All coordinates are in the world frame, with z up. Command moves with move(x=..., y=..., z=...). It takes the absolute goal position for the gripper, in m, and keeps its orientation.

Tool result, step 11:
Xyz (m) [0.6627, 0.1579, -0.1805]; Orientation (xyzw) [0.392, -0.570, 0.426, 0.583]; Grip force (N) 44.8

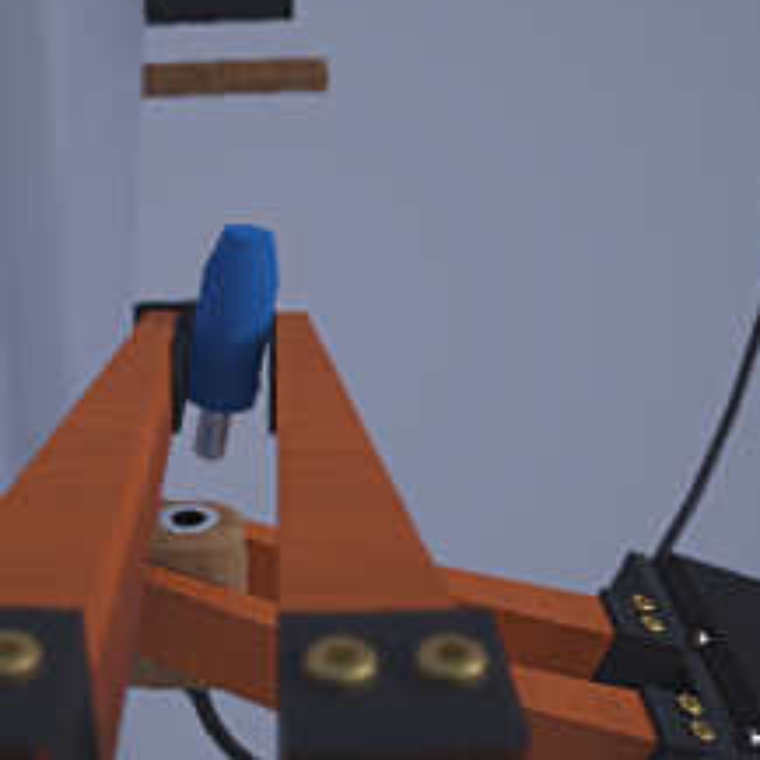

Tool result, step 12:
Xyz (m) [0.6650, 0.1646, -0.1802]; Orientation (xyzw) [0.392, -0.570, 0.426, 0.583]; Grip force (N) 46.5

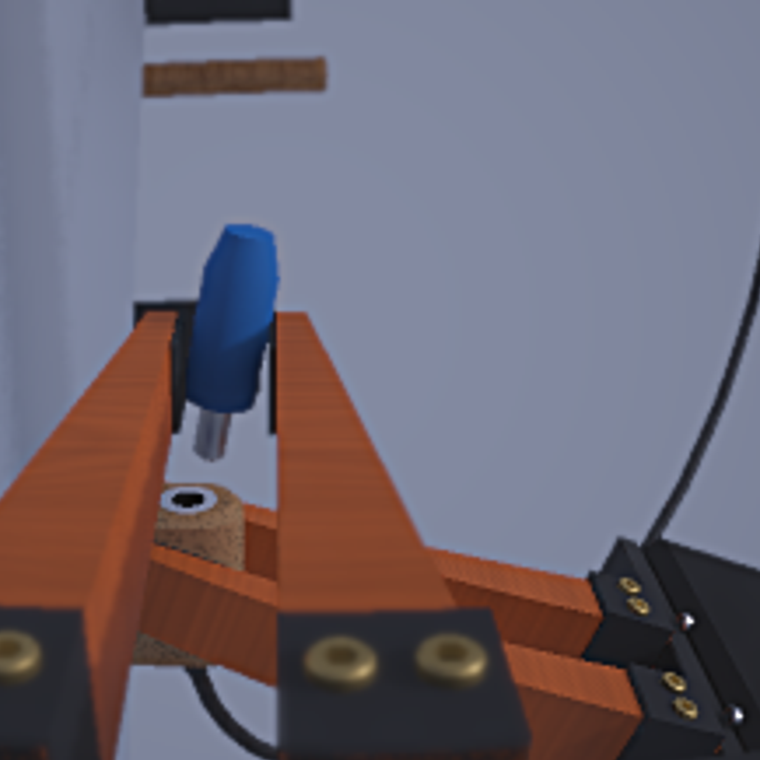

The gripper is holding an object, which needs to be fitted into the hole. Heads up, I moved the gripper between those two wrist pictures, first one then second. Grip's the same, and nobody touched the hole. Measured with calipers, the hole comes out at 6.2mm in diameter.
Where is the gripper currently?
[0.6650, 0.1646, -0.1802]
